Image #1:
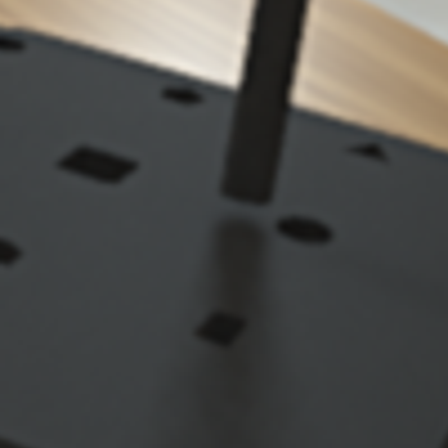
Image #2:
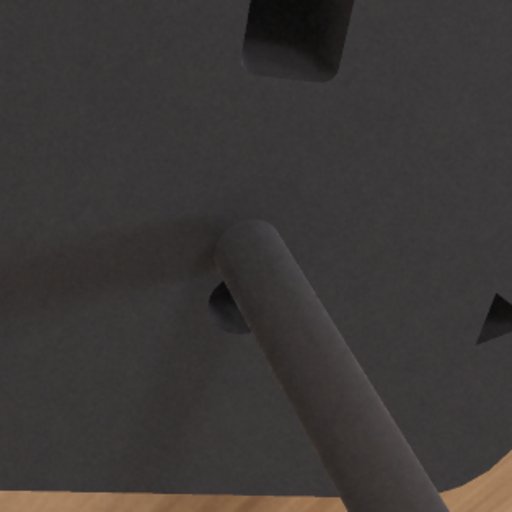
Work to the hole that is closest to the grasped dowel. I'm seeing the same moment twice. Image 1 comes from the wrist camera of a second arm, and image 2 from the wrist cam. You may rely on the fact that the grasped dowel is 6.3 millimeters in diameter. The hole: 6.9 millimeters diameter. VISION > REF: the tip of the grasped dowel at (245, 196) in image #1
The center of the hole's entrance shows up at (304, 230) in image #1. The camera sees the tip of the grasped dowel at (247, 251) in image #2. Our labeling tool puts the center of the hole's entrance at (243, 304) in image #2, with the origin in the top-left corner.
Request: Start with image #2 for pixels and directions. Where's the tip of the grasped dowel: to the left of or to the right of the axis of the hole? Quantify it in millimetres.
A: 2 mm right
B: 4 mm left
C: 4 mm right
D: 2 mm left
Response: A
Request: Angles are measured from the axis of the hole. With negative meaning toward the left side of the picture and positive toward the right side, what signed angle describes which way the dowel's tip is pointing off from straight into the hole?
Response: -9°
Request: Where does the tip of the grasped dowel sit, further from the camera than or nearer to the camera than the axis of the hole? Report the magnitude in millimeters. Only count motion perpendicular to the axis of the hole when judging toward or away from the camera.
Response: 7 mm nearer
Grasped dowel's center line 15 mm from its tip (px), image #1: (269, 68)
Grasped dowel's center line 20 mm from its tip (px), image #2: (324, 385)
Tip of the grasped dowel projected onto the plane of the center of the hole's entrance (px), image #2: (243, 236)
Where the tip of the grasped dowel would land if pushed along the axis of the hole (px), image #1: (242, 214)
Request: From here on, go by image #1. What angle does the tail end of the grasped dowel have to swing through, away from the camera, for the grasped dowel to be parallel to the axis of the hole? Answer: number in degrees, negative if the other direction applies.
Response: -9
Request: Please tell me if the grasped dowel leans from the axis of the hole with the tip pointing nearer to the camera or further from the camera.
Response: Nearer
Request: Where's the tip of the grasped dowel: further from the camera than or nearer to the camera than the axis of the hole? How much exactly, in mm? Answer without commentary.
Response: 1 mm further
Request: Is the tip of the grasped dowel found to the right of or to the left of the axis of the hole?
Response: Left
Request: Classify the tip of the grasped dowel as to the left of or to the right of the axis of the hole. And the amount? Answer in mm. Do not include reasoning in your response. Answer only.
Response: 7 mm left
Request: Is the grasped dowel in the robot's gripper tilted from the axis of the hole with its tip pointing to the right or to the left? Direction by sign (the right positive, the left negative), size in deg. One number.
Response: 0
